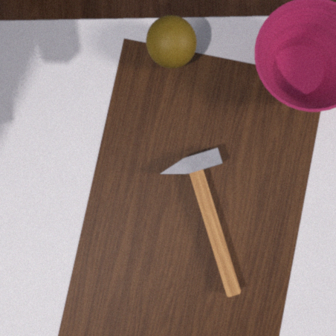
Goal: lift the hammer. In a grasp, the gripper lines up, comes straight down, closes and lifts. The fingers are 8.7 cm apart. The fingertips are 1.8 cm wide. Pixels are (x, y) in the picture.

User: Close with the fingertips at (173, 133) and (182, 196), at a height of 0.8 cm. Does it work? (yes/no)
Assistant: yes
